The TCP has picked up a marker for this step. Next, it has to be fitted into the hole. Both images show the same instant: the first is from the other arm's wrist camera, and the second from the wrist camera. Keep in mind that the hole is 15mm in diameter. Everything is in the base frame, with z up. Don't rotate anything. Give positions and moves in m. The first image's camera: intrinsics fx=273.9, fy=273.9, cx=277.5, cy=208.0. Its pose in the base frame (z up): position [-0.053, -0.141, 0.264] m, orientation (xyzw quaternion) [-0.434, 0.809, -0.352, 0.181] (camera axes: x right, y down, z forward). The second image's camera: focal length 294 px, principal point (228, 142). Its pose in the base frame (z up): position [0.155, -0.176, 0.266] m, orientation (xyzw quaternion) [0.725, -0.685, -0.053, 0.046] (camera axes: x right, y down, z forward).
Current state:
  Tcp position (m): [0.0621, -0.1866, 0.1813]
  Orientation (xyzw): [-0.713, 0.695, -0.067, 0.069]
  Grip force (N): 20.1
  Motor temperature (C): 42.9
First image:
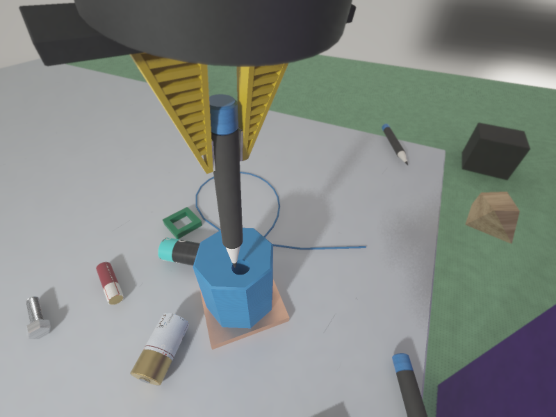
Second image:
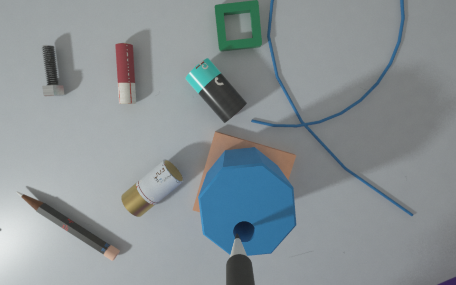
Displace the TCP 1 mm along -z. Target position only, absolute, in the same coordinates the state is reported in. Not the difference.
[0.0621, -0.1866, 0.1803]
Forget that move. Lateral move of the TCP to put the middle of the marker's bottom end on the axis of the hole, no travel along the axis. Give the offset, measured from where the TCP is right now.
[0.0001, -0.0050, 0.0000]
